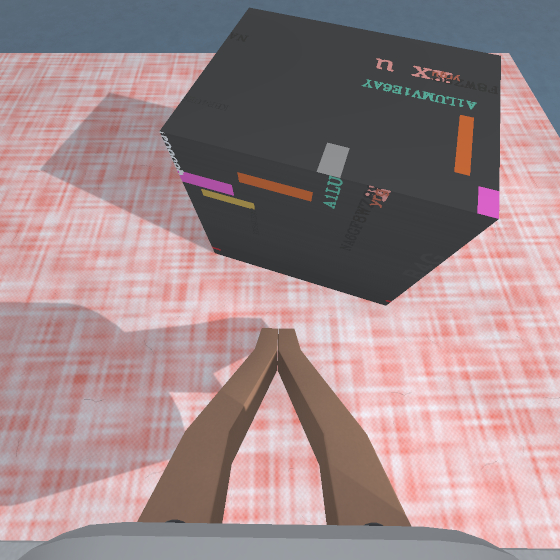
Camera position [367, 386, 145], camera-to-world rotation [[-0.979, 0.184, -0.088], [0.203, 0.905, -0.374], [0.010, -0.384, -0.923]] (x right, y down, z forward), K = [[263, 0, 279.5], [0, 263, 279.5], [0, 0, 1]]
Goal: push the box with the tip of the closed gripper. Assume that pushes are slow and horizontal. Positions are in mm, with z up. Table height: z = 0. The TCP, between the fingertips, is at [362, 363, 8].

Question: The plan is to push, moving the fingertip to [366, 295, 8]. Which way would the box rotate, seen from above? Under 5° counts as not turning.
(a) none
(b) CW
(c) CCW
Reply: b
